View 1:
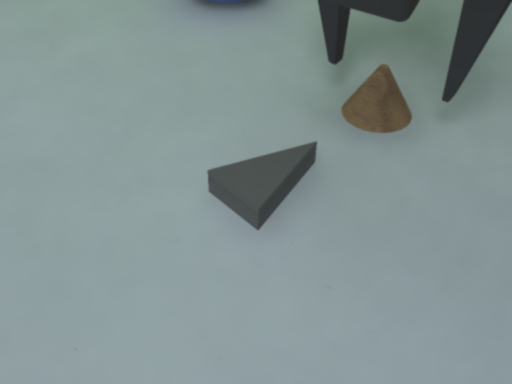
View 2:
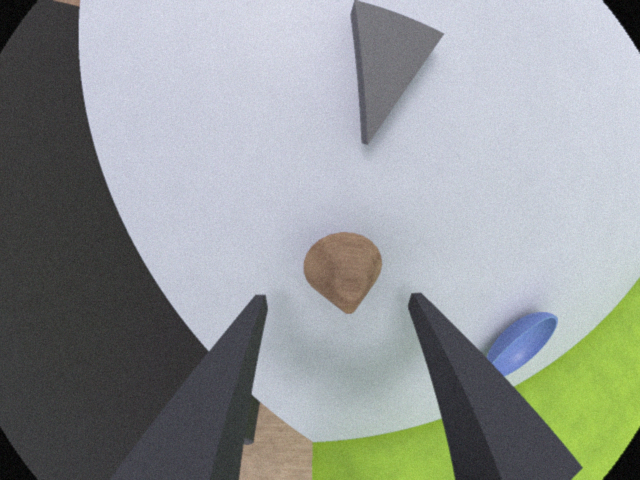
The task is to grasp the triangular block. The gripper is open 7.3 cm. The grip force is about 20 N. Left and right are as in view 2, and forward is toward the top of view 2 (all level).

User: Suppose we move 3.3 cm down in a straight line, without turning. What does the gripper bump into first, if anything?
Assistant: The table
